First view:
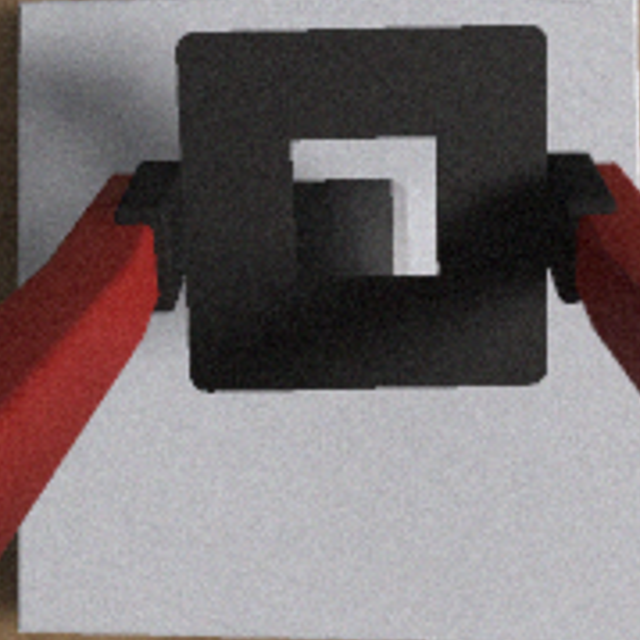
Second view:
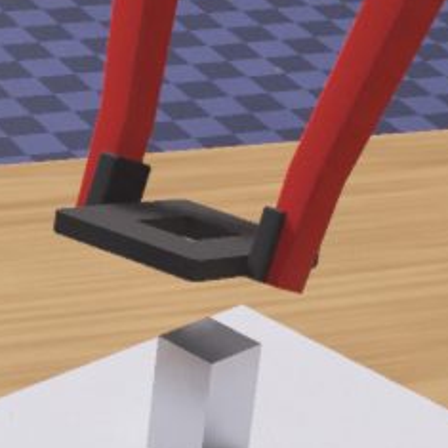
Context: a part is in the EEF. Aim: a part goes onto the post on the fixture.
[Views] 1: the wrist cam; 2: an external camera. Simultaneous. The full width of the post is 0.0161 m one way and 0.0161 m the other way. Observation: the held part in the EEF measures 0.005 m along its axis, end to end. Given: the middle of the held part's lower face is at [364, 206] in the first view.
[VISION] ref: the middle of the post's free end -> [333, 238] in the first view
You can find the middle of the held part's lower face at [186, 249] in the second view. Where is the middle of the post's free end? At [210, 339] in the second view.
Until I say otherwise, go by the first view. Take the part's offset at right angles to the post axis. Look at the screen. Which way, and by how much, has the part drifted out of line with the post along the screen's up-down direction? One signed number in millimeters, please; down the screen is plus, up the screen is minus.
-4 mm

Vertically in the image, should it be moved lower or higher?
Lower

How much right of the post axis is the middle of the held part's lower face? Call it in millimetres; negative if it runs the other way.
+6

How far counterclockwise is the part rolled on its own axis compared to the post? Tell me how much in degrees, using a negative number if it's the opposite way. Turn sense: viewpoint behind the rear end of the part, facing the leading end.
0

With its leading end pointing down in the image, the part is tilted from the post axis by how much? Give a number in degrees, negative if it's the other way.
-11

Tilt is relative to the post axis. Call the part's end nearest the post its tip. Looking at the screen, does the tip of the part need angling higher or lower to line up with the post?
Lower

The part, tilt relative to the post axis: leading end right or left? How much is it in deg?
left, 6°
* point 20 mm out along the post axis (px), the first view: [310, 237]
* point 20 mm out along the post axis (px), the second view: [219, 257]
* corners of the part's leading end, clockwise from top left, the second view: [48, 231], [180, 219], [321, 267], [192, 283]
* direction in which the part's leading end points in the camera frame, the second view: [-0.18, 0.95, 0.24]
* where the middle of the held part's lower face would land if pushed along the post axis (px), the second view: [177, 332]
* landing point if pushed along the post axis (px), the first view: [381, 211]

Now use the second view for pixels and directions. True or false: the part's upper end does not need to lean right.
true

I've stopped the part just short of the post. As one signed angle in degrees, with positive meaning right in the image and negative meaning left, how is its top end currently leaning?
2°
